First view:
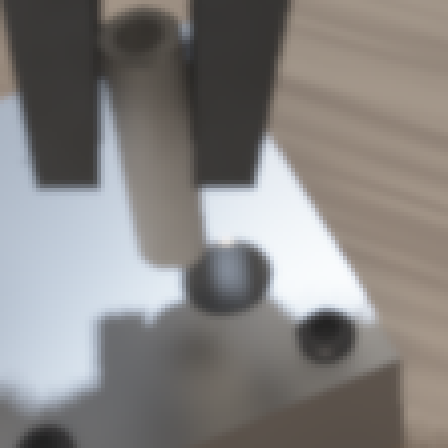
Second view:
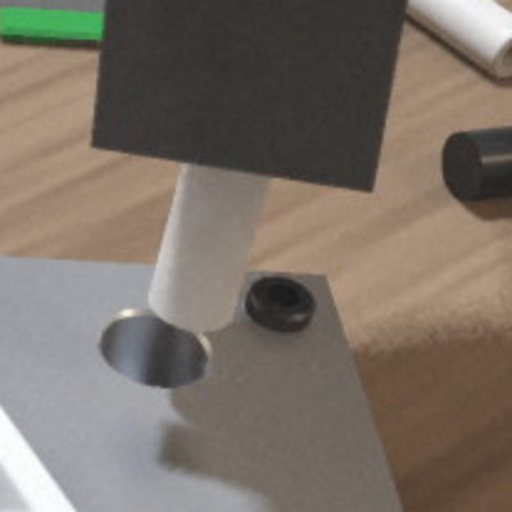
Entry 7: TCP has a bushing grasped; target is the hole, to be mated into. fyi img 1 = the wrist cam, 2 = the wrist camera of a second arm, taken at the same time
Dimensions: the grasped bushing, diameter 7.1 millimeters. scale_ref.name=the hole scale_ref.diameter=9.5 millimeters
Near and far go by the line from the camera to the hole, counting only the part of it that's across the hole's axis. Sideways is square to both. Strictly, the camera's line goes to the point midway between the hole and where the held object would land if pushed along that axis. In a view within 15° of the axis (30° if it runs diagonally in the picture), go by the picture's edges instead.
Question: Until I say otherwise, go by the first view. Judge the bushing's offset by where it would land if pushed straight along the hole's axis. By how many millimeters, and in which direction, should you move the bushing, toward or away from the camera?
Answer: 1.4 mm away from the camera

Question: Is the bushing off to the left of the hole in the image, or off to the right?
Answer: It's off to the left.

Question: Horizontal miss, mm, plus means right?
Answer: -4.5 mm

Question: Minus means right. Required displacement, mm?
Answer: -4.5 mm

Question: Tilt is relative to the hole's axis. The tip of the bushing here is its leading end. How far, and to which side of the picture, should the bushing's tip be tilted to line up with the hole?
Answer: 4.5° to the right
